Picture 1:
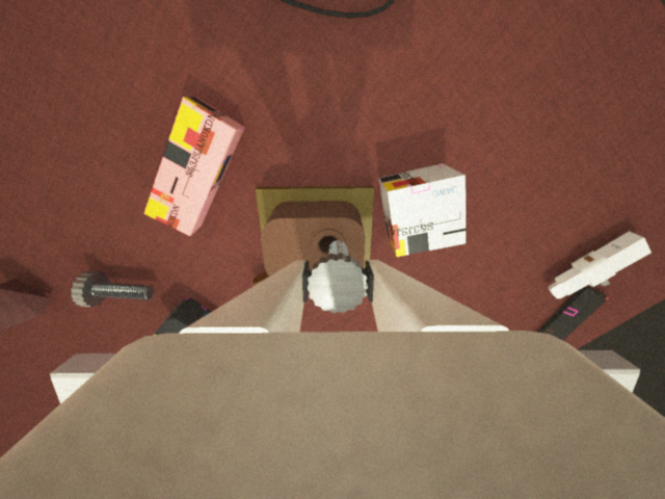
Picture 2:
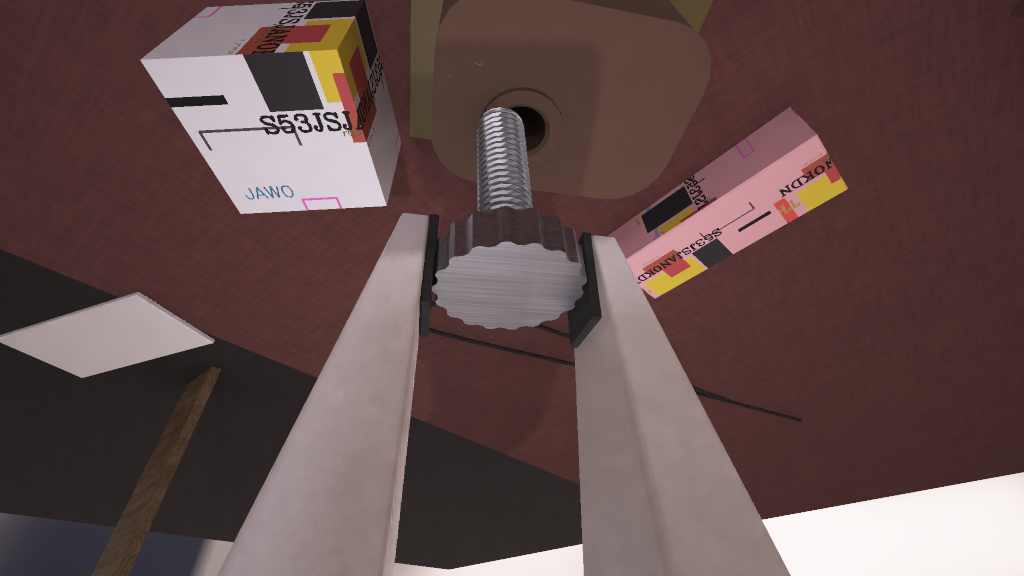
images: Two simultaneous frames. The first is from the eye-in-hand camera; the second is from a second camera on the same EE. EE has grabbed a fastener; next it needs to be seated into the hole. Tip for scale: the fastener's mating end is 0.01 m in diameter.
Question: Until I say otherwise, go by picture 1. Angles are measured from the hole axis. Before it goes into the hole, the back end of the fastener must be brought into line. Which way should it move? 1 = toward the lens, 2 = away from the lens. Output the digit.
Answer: 2
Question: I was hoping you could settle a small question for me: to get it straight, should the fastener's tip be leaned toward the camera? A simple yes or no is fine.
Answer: Yes
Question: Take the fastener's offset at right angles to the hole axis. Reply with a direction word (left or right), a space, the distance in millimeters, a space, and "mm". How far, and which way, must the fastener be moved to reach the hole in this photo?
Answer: left 4.7 mm
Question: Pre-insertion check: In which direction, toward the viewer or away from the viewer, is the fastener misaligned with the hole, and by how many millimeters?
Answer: Away from the viewer, 1.3 mm
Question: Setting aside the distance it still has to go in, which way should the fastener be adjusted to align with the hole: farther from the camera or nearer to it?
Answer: Nearer
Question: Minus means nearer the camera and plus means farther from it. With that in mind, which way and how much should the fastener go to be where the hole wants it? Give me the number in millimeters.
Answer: -1.3 mm
